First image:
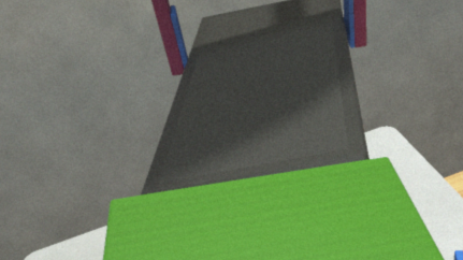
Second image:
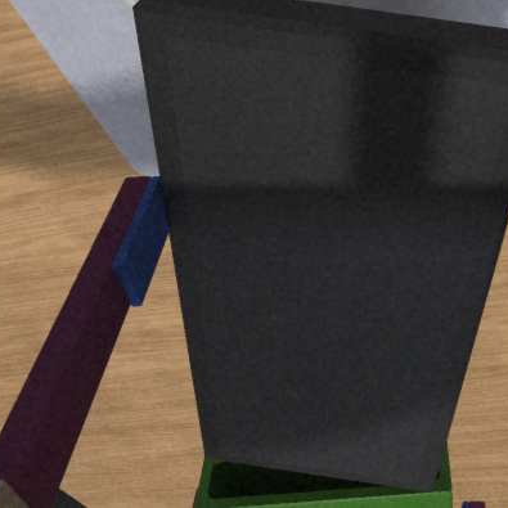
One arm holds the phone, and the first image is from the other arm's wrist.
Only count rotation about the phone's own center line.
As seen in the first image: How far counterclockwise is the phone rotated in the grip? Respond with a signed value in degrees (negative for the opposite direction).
7
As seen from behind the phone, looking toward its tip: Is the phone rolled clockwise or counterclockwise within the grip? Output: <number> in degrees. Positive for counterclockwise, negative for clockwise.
-7
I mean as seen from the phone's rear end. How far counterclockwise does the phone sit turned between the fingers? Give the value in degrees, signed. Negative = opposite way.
-7
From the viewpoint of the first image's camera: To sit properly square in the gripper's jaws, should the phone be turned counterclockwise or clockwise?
Clockwise
